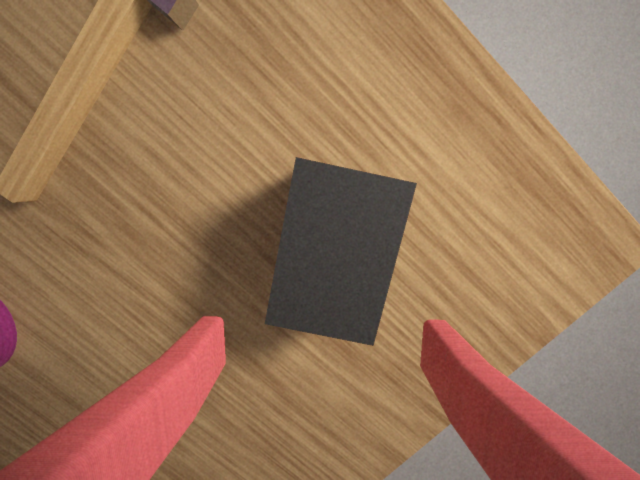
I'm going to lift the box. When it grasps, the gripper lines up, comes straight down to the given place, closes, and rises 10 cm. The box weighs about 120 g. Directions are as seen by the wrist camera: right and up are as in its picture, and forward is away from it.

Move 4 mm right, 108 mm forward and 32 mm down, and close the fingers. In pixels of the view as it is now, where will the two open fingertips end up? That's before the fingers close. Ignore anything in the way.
[277, 334] and [377, 336]

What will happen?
The fingers miss it, and close on air.
